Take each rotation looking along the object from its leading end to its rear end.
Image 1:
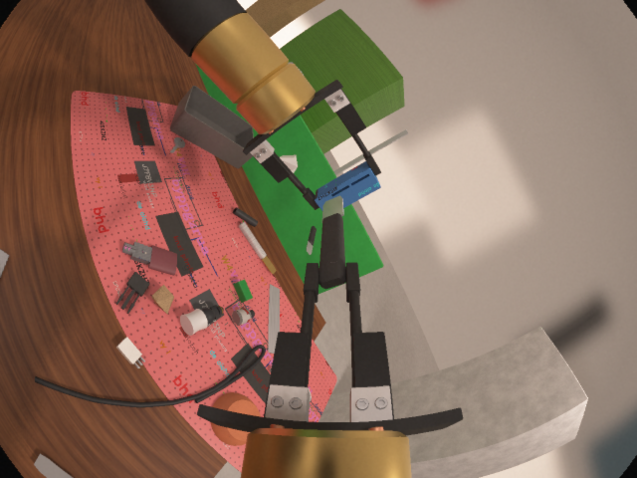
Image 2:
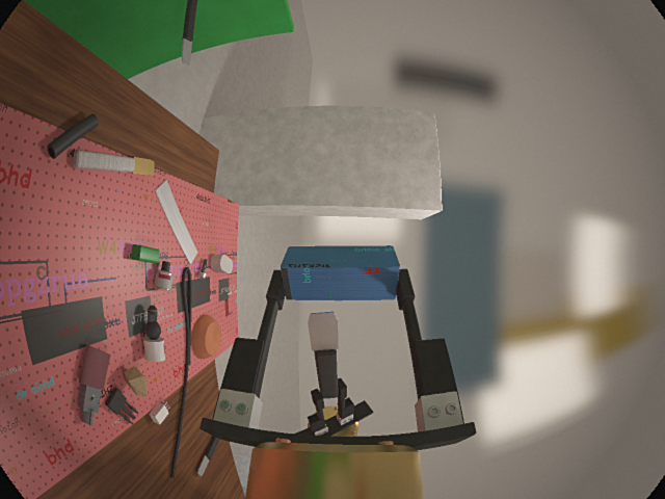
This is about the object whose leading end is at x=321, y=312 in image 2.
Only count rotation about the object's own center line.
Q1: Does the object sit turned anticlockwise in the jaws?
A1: No

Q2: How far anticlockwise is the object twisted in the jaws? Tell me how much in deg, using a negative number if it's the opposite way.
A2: -23
